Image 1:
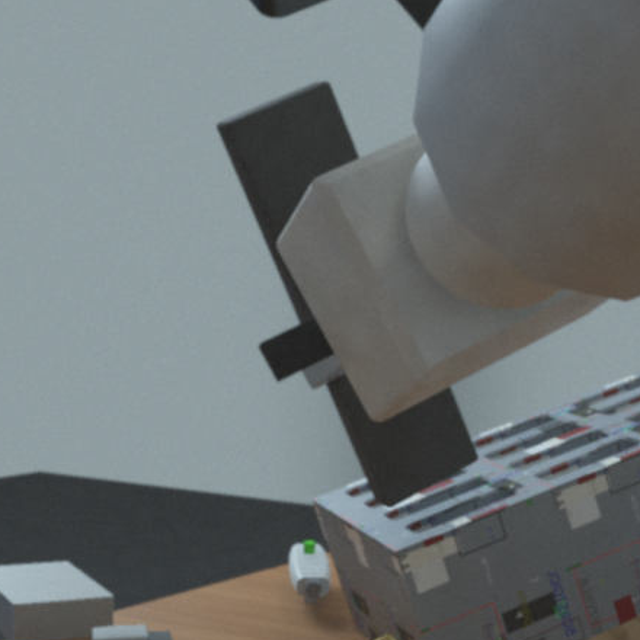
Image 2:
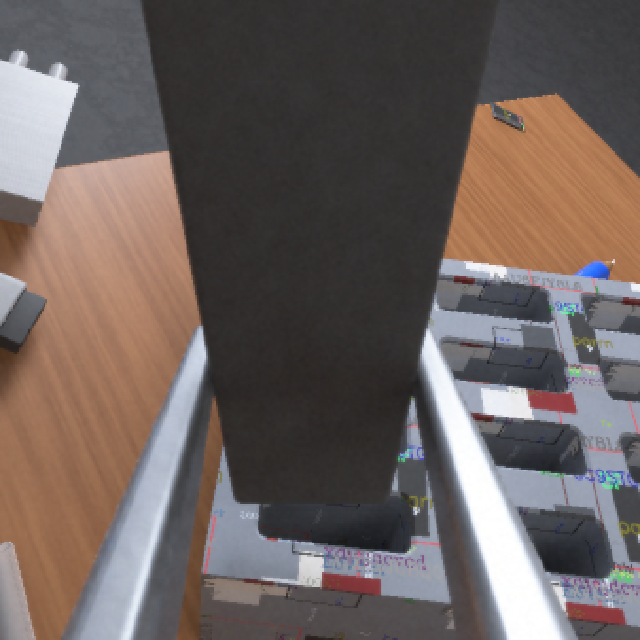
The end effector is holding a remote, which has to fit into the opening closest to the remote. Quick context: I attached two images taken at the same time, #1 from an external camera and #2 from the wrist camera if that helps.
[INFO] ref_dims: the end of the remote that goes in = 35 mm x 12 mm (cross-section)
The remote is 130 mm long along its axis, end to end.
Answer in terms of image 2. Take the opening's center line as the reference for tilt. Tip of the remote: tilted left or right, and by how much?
Right by 4.7°
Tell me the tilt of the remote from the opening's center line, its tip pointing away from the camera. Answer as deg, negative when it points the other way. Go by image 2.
5.5
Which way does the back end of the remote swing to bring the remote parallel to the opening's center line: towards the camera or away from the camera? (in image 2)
Away
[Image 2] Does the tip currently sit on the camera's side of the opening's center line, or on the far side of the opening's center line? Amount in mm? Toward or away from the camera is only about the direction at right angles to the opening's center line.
1 mm to the far side
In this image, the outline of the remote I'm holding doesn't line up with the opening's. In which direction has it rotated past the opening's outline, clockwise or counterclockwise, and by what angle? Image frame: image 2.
Counterclockwise, 4.5°.
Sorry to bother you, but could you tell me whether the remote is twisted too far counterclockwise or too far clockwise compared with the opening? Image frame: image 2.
Counterclockwise
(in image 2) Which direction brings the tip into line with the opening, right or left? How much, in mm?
8 mm right
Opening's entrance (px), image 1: [462, 509]
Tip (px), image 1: [428, 481]
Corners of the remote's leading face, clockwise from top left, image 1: [377, 502], [464, 454], [478, 460], [390, 508]
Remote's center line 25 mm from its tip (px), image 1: [400, 413]
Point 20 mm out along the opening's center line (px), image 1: [444, 452]
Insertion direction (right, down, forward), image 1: [0.27, 0.94, 0.23]
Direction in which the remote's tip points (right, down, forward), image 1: [0.32, 0.89, 0.33]
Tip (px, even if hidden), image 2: [311, 477]
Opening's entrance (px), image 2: [335, 514]
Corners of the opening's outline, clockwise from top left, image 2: [263, 478], [410, 496], [412, 553], [256, 534]
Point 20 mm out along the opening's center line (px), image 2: [347, 475]
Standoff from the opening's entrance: 12 mm
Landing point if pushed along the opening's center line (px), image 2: [305, 501]
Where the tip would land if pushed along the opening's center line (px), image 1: [439, 516]
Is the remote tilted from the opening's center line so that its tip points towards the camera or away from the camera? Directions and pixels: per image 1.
Away
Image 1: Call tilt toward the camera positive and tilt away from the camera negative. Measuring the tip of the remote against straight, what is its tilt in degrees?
-5.8°
